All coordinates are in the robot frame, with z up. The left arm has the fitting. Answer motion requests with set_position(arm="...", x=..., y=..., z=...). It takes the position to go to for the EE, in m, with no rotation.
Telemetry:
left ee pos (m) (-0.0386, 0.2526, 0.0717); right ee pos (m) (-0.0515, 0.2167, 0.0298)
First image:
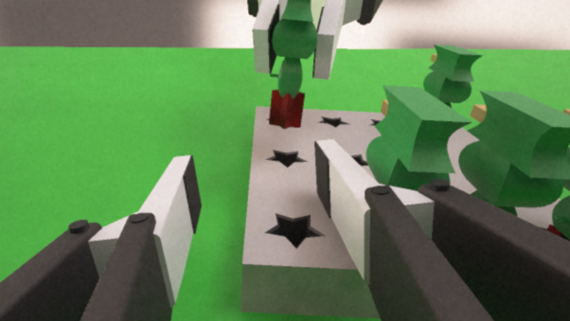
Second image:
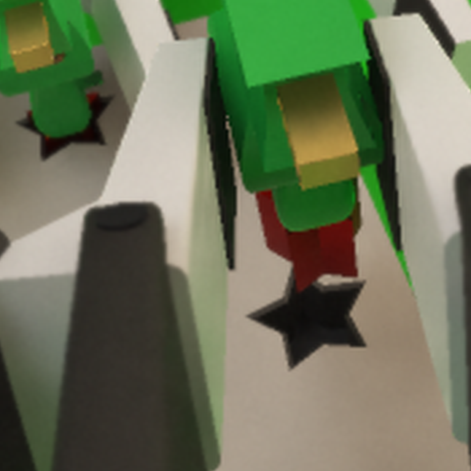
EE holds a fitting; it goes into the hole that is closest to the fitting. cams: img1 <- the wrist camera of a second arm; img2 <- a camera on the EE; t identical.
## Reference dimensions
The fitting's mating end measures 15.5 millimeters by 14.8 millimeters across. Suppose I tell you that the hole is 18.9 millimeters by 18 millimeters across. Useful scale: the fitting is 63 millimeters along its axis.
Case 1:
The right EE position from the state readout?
(-0.0515, 0.2167, 0.0298)

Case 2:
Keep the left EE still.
set_position(arm="left", x=-0.0386, y=0.2526, z=0.0717)
